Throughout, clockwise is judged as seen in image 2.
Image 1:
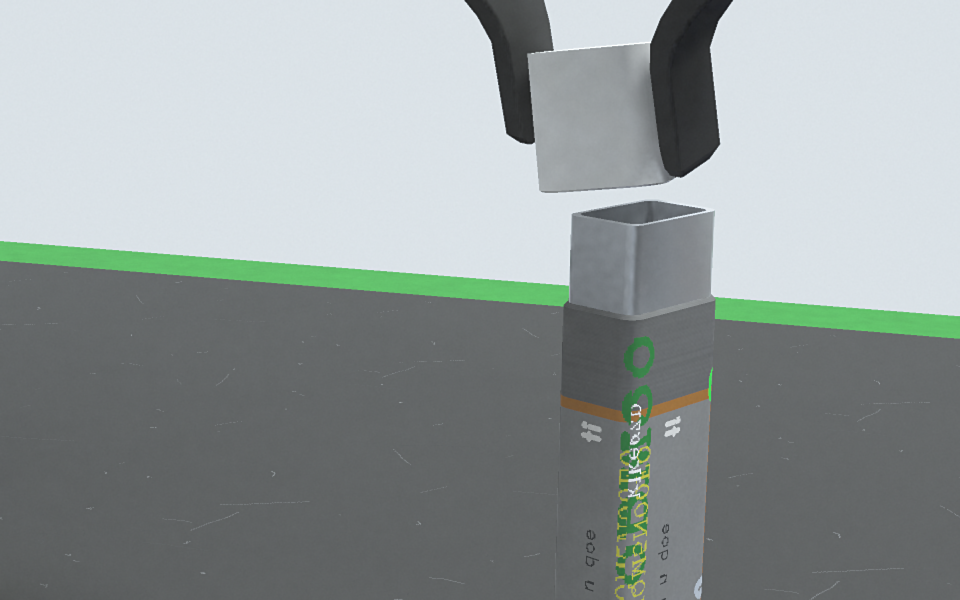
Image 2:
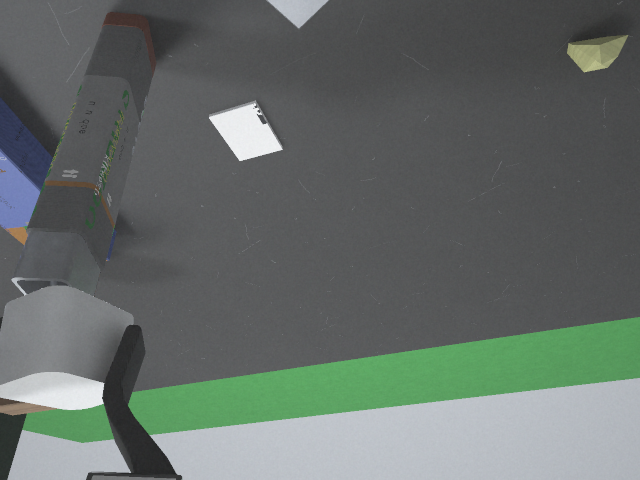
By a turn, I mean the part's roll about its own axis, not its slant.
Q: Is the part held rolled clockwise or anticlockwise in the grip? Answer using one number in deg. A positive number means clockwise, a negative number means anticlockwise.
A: -28
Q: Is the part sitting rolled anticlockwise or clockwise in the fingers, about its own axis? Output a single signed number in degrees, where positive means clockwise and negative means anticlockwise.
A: -28
